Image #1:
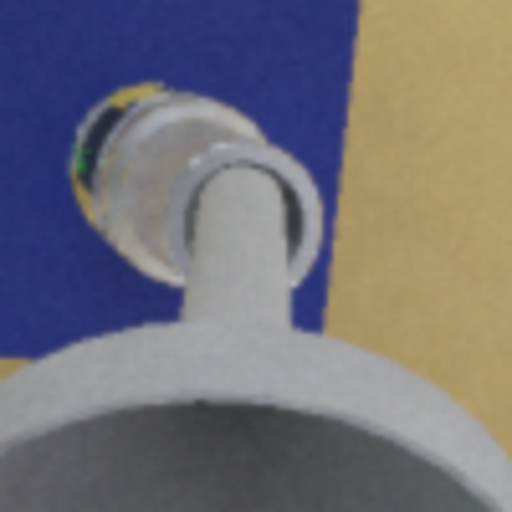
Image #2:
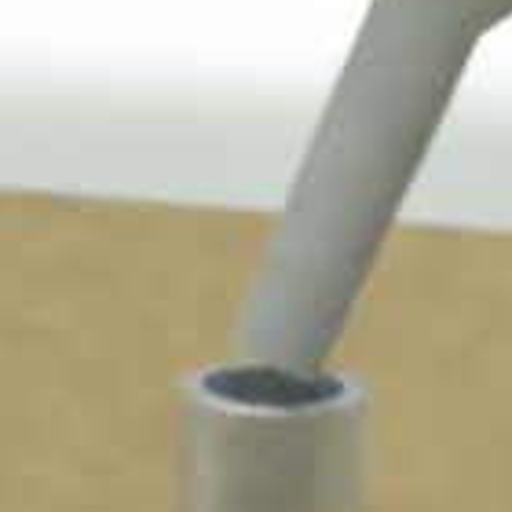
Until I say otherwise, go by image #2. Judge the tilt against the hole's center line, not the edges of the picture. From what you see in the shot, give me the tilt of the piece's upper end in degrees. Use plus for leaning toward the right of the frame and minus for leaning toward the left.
21.4°

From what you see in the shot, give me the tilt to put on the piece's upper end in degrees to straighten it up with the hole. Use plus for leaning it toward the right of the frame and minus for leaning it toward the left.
-21.4°

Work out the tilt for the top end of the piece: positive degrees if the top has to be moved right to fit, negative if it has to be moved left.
-21.4°

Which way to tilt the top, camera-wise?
Toward the camera.

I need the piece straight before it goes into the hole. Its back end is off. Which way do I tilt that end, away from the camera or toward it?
Toward the camera.

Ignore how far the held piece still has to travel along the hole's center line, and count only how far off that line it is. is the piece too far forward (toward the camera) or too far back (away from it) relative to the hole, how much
too far forward, 3.2 mm

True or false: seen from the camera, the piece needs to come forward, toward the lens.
False
